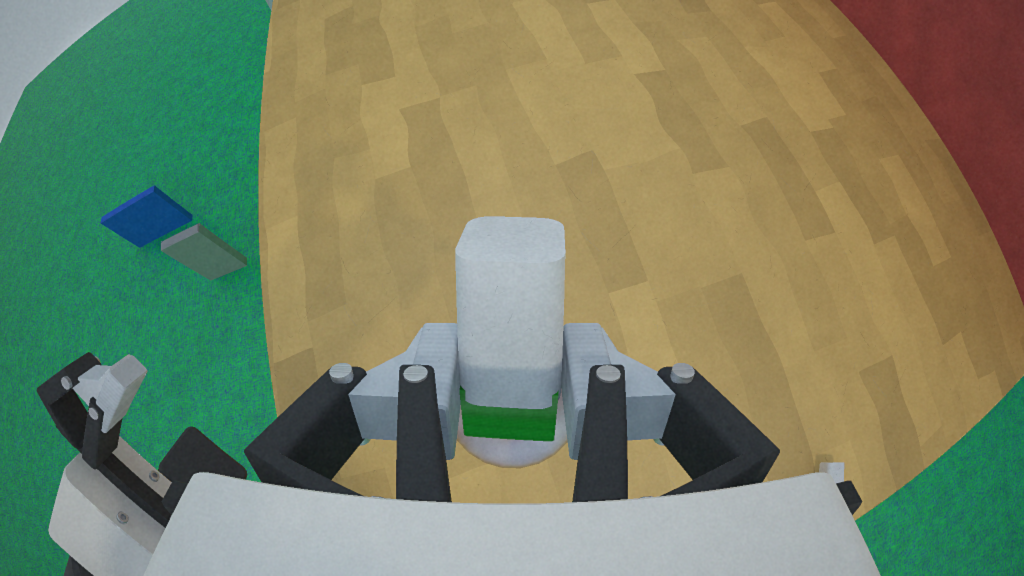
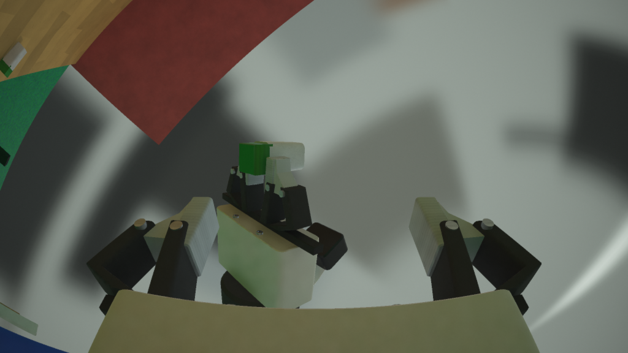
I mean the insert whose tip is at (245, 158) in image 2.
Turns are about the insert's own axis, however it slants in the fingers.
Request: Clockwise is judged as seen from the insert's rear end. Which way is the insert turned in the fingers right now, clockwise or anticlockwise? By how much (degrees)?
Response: clockwise, 4.7°

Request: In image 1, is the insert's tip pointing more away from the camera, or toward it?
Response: away

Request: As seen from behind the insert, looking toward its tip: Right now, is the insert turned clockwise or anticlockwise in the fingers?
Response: clockwise
